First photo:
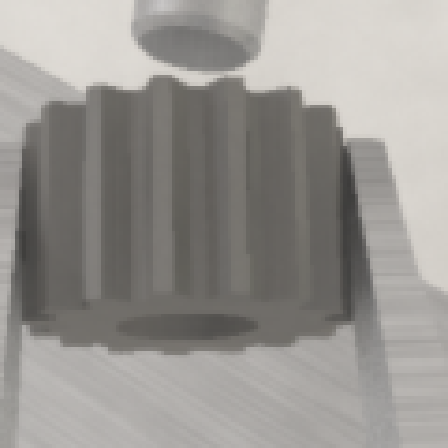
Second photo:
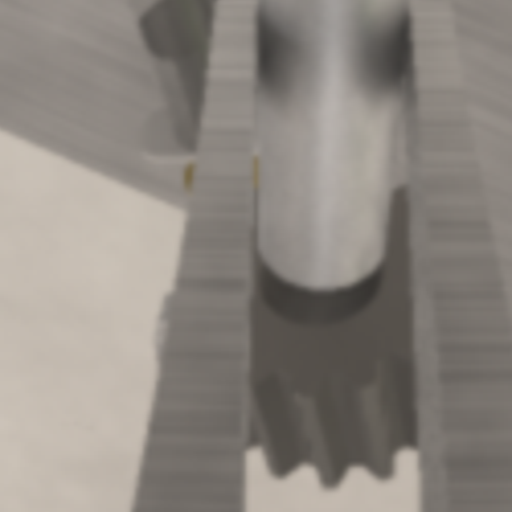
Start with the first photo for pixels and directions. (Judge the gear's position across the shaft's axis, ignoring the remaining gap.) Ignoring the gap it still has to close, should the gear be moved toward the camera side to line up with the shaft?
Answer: Yes
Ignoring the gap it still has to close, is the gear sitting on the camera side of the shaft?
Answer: No
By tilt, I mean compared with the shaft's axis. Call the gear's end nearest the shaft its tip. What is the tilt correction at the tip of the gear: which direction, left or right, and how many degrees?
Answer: Right, 10°
